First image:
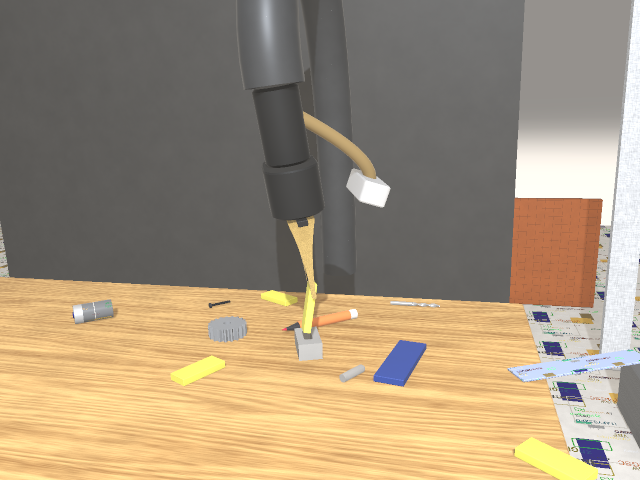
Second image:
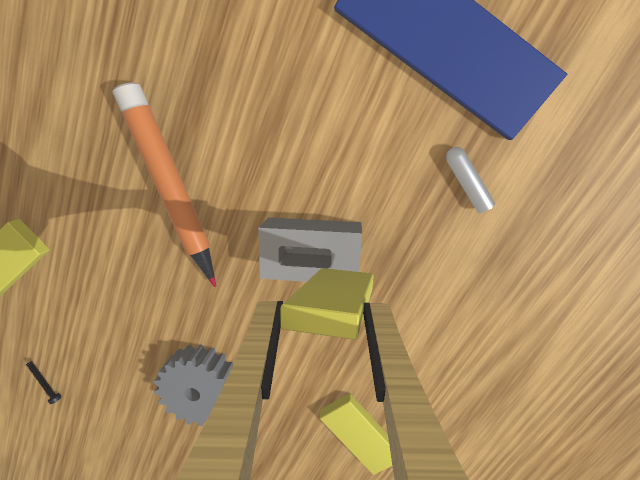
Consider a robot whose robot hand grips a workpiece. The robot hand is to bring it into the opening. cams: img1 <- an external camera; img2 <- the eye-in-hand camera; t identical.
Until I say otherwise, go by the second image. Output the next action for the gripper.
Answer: Swing the workpiece's rear end 9.1° to the right and 9.3° away from the viewer, pivoting on its leading end. Shift the workpiece 21.3 mm to the left. Then slide it straight in.
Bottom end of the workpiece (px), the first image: (305, 330)
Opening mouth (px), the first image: (307, 334)
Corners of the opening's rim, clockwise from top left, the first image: (301, 330), (310, 330), (313, 338), (304, 339)
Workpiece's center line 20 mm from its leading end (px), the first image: (308, 313)
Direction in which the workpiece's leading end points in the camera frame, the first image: [-0.14, 0.99, 0.08]
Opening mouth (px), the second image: (304, 257)
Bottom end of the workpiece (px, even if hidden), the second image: (346, 279)
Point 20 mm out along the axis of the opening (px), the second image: (298, 273)
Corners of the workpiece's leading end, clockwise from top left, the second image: (321, 268), (372, 274), (371, 290), (320, 284)
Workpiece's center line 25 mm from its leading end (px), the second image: (336, 294)
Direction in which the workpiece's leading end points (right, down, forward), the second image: [0.22, -0.13, 0.97]
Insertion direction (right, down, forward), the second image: [0.10, -0.32, 0.94]
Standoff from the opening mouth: 14.3 mm
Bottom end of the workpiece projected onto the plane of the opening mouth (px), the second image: (347, 266)
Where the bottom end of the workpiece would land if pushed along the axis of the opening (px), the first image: (306, 342)
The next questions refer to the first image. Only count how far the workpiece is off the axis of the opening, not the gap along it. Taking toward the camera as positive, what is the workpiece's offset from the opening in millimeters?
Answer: 21.3 mm
